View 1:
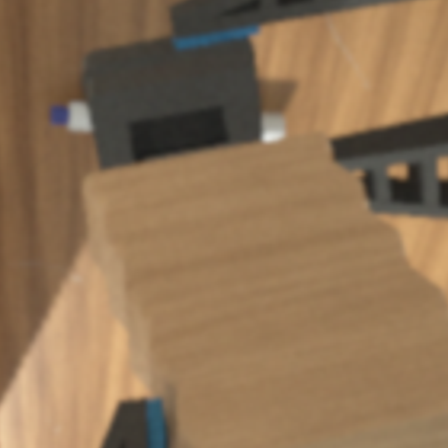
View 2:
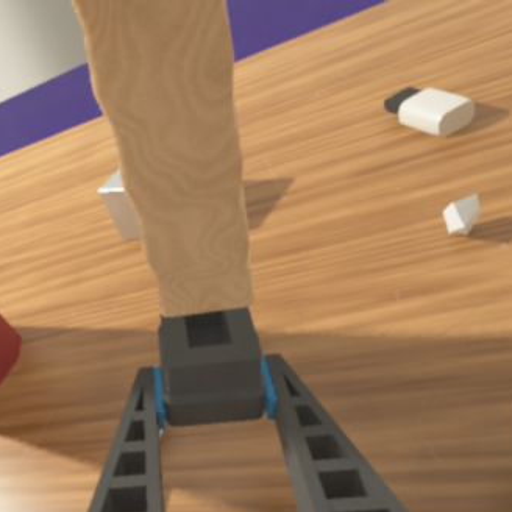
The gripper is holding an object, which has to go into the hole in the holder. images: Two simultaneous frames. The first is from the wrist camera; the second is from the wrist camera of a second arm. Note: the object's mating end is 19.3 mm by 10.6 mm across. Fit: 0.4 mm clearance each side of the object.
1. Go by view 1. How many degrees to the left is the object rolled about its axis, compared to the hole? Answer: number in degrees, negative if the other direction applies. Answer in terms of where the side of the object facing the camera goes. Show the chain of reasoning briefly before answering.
Across its leading end, its midline runs from [147, 182] to [239, 164]
Matched to the hole, that would run from [148, 185] to [239, 161]
So it's rolled about 5° to the right
Answer: -5

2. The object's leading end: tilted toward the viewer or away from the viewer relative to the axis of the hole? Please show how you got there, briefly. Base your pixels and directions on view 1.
If it were straight, the object would be seen about 26° from end-on
It's seen about 34° from end-on
Its tail end leans 34 - 26 = 8° away from the viewer, so its leading end points toward the viewer
Answer: Toward

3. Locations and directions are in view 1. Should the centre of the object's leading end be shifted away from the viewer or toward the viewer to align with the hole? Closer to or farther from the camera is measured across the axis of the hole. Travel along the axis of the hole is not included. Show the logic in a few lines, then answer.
View 1: leading end at [193, 173], hole at [179, 140]
View 2: leading end at [208, 269], hole at [206, 322]
Let g be the gap along the axis, d the offset away from view 1's camera, and s the offset to the right in view 1
s ≈ 1.7 mm
In view 1 it looks 6.6 mm out along the axis: 0.4 g + 0.92 d - 0.01 s = 6.6
In view 2 it looks 13.4 mm out along the axis: 0.78 g - 0.07 d - 0.62 s = 13.4
Solving: g = 18.5 mm, d = -0.8 mm
Answer: Away

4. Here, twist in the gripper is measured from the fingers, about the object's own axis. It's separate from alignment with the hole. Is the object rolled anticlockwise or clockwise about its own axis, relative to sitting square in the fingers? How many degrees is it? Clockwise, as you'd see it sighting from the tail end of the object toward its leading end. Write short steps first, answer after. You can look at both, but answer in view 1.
Across its leading end, its midline runs from [147, 182] to [239, 164]
Square in the fingers, that would run from [148, 186] to [239, 160]
So it's rolled about 6° clockwise
Answer: 6° clockwise

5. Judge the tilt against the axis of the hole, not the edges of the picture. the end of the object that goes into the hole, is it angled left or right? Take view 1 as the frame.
left

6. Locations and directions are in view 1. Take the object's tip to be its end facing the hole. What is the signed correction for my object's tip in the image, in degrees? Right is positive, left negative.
10°
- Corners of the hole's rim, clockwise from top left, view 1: [126, 122], [224, 104], [231, 157], [136, 173]
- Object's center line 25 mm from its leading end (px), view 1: [232, 245]
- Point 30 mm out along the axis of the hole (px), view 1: [190, 206]
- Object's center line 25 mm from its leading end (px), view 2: [193, 185]
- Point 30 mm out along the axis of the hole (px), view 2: [202, 224]
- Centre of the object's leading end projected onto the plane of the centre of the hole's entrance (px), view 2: [209, 325]
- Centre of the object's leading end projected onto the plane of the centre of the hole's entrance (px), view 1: [186, 134]

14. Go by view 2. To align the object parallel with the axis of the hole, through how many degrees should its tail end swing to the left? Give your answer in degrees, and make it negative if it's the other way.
-6

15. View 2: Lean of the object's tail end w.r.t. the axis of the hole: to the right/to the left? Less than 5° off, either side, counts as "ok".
Left
